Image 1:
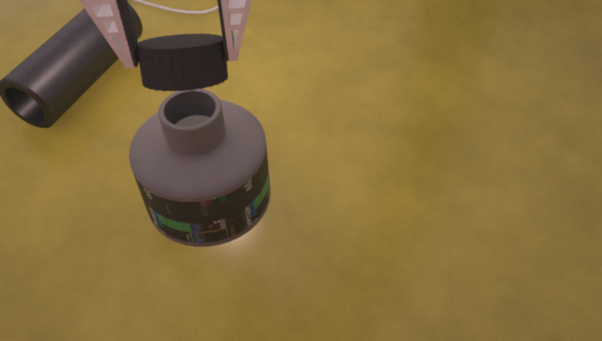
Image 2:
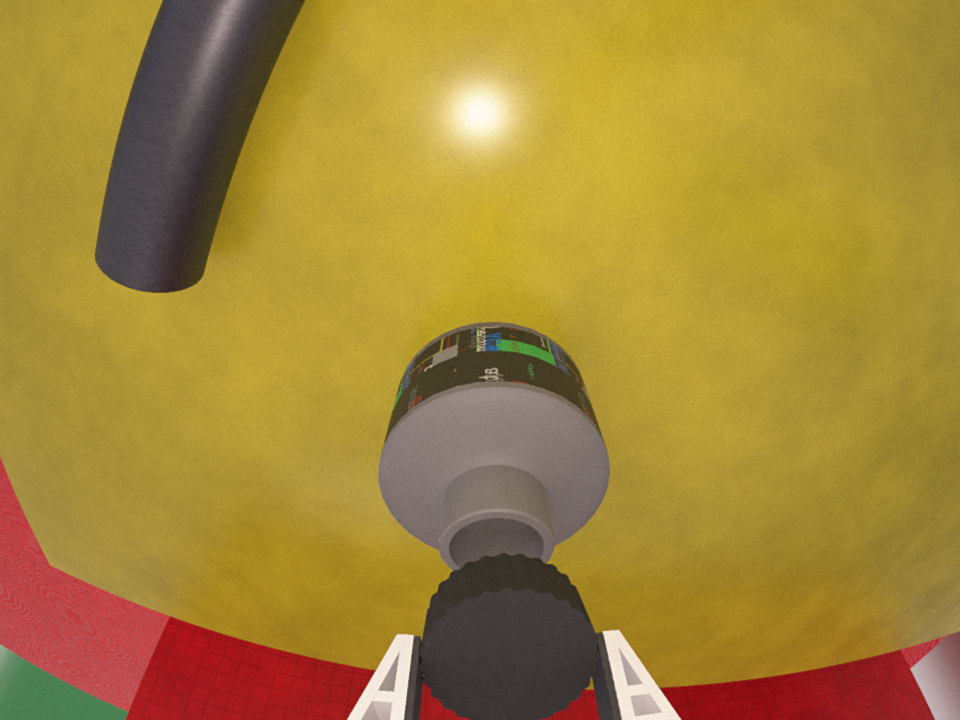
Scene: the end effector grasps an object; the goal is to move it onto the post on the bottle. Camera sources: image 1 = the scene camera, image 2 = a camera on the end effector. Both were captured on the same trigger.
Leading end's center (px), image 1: [185, 80]
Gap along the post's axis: 20.8 mm
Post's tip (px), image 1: [189, 108]
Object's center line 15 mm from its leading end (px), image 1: [181, 47]
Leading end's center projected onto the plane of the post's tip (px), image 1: [193, 113]
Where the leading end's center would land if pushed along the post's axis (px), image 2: [502, 559]
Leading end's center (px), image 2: [505, 622]
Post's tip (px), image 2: [496, 550]
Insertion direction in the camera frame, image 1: [0.01, 0.65, 0.76]
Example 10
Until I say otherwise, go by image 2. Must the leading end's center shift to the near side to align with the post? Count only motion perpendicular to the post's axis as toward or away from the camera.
Yes
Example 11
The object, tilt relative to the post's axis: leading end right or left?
Left
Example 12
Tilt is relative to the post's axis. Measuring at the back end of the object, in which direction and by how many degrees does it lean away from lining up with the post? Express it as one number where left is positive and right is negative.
-2°
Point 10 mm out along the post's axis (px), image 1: [186, 92]
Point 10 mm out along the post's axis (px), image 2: [497, 579]
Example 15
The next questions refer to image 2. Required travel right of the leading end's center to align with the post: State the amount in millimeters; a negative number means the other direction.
-1.6
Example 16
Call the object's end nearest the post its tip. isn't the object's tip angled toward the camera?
no
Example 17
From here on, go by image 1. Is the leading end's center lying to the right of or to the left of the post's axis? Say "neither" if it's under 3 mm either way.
neither
